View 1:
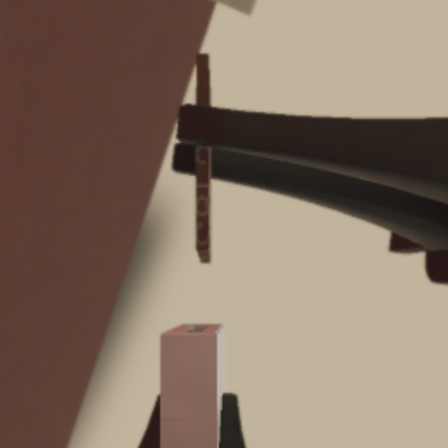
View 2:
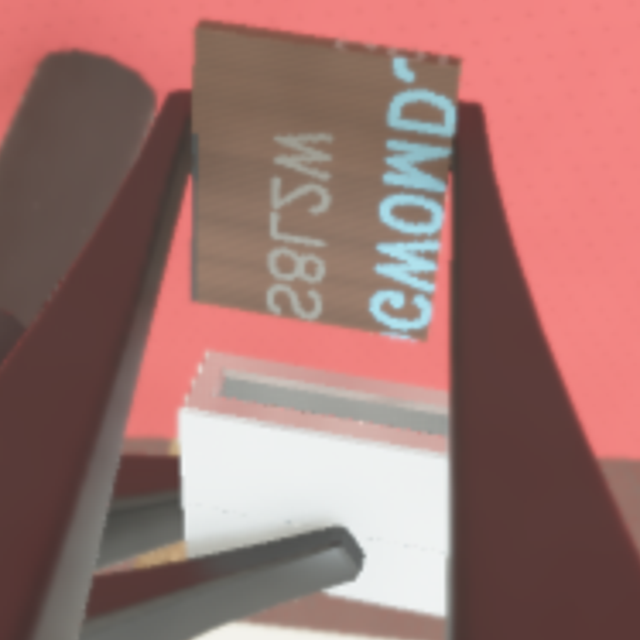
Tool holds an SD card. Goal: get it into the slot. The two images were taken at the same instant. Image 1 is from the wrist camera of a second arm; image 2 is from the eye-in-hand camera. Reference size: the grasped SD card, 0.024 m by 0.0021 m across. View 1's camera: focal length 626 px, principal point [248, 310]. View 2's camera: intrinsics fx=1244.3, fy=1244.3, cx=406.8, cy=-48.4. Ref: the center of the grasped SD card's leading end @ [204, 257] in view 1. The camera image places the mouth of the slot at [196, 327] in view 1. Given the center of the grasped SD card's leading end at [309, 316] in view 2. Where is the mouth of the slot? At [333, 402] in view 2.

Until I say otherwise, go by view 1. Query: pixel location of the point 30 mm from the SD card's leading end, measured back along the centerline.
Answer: [204, 92]

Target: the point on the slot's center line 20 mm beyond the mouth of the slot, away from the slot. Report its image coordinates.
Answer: [196, 218]

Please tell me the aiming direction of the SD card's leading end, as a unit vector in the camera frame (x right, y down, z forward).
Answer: [0.00, 1.00, -0.02]

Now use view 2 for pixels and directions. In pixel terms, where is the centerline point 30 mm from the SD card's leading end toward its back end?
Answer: [326, 61]

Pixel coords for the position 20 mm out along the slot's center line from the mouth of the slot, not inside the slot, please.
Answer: [337, 252]

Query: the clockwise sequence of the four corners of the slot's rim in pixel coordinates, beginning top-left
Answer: [225, 372], [451, 412], [447, 432], [217, 392]

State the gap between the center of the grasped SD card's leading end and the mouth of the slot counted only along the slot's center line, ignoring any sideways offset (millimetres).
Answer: 12.7 mm

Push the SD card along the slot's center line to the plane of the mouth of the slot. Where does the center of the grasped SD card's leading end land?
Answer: [308, 409]

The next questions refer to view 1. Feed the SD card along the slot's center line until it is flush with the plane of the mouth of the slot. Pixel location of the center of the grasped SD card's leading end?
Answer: [204, 328]

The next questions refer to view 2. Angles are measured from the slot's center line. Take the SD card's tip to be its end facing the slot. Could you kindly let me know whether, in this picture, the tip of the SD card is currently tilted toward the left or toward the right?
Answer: The tip is tilted toward the left.

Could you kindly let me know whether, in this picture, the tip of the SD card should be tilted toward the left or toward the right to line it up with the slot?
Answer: The tip should be tilted toward the right.

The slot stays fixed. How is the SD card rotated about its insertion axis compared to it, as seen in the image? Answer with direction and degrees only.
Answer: counterclockwise 2 degrees

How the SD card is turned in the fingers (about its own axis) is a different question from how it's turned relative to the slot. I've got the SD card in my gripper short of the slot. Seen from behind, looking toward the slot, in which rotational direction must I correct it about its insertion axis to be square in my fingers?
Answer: Counter-clockwise

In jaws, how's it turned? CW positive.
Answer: +6°

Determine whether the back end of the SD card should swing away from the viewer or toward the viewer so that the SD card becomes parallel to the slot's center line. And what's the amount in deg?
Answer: Away, 1 degree

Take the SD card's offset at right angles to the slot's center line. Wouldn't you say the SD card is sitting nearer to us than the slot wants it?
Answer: Yes

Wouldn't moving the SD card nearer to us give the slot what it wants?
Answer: No
